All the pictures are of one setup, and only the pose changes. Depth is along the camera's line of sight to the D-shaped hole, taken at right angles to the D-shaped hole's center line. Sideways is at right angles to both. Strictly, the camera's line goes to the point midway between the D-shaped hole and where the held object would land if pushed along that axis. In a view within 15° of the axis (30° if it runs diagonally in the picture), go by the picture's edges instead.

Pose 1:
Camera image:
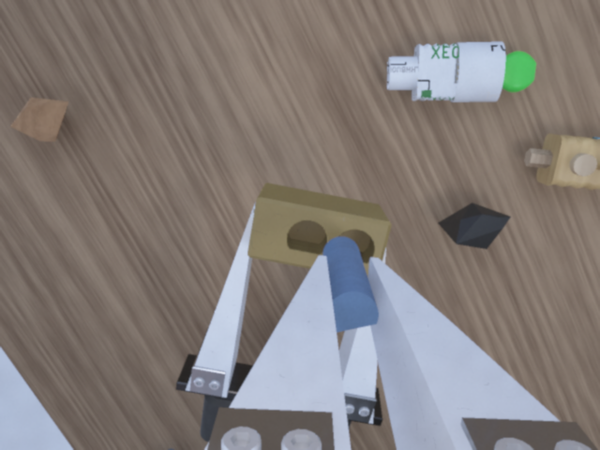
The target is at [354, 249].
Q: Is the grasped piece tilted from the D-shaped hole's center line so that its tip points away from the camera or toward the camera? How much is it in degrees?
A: away, 1 deg

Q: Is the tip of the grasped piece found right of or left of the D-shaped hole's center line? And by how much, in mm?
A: left, 6 mm

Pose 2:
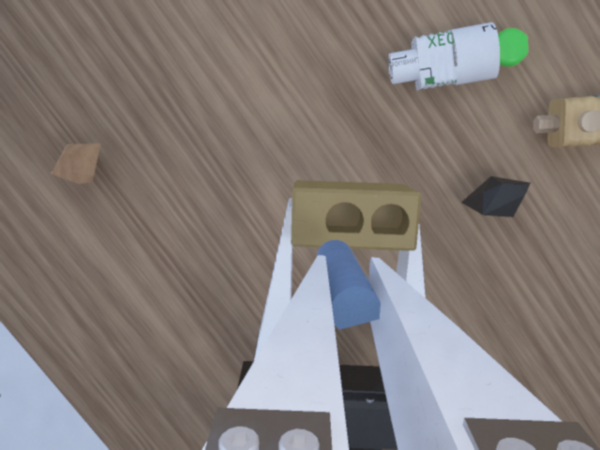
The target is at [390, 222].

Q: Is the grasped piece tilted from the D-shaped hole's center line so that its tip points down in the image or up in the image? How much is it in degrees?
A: 0 deg

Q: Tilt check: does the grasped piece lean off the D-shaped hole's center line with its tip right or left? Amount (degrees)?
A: left, 3 deg

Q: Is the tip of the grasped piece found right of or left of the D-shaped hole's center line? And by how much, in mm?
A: left, 25 mm

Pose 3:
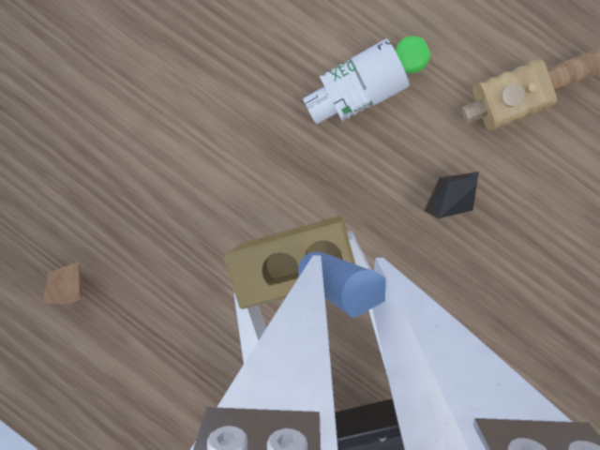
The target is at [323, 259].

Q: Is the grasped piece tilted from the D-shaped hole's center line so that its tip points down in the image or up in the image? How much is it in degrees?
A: down, 4 deg

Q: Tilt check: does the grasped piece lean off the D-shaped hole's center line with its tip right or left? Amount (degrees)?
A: left, 17 deg

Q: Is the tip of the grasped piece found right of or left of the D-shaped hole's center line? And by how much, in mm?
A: left, 3 mm

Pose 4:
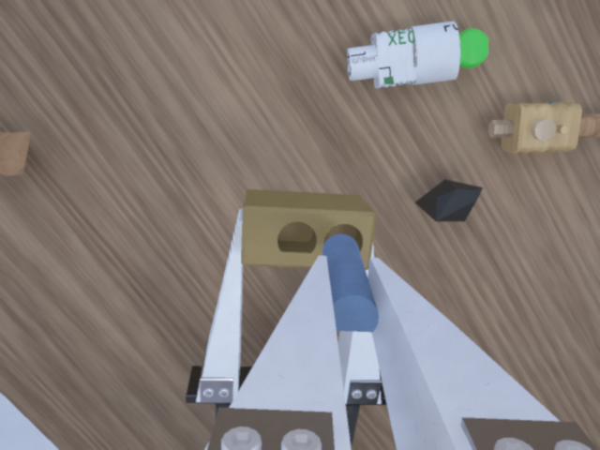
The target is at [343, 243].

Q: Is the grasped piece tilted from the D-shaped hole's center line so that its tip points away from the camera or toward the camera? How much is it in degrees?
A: away, 3 deg

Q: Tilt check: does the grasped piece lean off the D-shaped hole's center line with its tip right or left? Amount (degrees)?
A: right, 5 deg

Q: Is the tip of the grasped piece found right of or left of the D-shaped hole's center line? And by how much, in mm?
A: left, 3 mm

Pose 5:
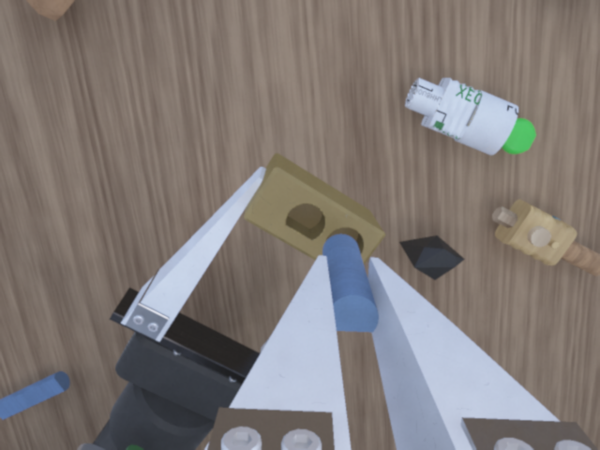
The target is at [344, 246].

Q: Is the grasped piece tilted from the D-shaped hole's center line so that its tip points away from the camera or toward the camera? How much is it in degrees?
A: away, 4 deg

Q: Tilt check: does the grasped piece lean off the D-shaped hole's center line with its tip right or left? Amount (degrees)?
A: right, 3 deg

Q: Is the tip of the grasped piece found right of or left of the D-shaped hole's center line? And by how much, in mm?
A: left, 2 mm

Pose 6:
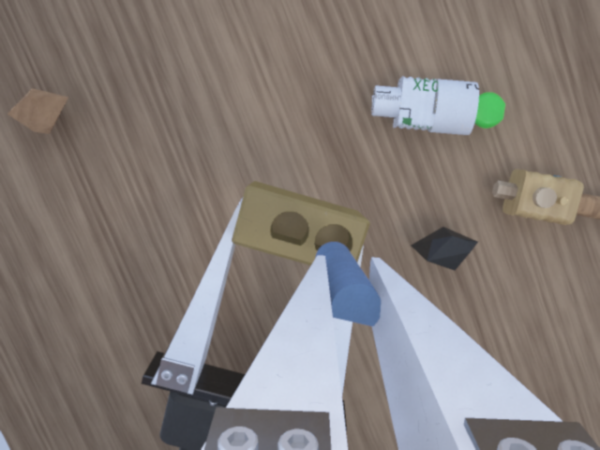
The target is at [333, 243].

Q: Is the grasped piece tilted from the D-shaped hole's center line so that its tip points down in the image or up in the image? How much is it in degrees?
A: up, 1 deg

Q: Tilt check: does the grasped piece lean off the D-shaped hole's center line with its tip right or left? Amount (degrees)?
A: left, 2 deg

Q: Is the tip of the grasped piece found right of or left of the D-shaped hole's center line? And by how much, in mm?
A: left, 2 mm

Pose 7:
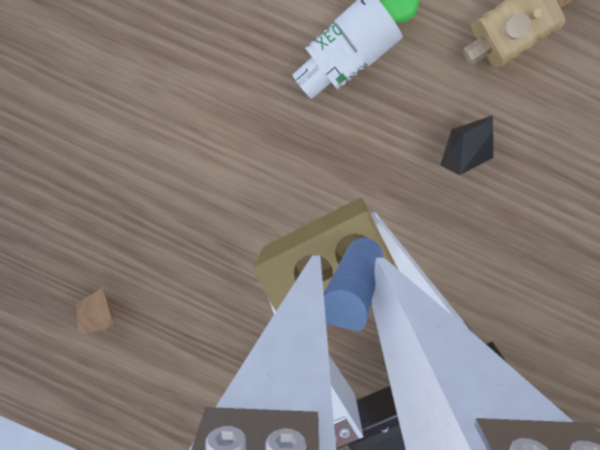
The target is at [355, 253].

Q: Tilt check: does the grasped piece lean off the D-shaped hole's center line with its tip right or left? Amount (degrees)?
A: right, 11 deg

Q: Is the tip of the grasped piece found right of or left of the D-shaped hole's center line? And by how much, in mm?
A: right, 4 mm

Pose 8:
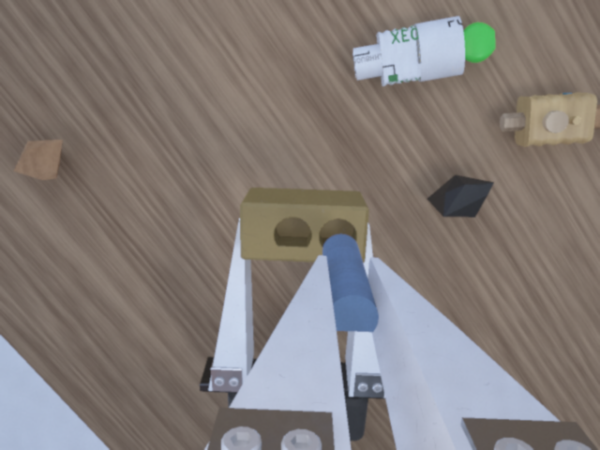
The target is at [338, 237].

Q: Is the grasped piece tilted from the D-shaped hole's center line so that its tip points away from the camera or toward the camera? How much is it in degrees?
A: 0 deg

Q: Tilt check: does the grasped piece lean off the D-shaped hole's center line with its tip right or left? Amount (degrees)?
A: 0 deg

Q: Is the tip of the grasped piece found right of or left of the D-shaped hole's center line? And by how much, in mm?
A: 0 mm
